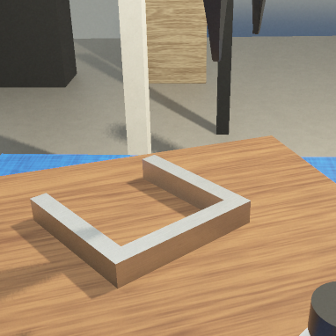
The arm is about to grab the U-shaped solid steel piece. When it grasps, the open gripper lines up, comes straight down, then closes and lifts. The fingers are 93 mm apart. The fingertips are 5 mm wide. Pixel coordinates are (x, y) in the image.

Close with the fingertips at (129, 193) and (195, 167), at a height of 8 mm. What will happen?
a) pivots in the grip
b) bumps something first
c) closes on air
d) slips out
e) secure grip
a
